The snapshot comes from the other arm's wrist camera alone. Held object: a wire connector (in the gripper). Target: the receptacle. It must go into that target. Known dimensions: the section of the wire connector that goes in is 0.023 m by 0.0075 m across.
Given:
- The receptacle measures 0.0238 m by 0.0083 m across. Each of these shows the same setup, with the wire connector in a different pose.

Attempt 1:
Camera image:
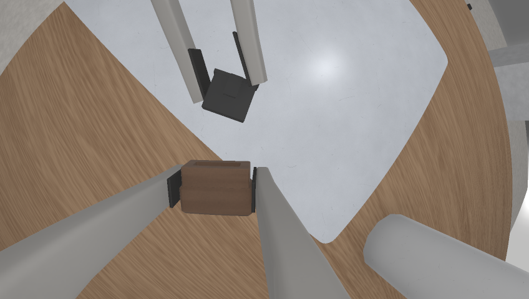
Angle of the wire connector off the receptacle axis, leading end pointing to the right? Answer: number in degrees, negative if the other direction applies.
-20
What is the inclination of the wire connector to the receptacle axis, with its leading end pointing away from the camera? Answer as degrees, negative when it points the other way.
-8
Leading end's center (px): (222, 115)
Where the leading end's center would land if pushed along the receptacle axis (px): (222, 161)

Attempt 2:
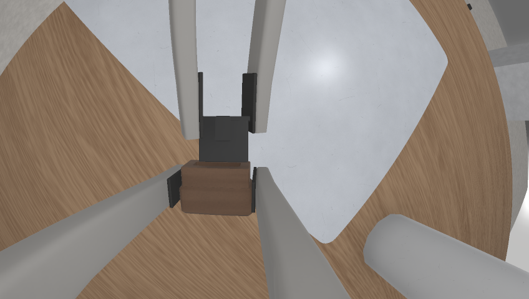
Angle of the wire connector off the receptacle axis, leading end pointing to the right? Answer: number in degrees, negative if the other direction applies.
-1
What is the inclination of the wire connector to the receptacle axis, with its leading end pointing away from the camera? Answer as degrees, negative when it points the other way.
-9
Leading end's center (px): (223, 161)
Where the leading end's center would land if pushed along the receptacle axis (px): (223, 166)
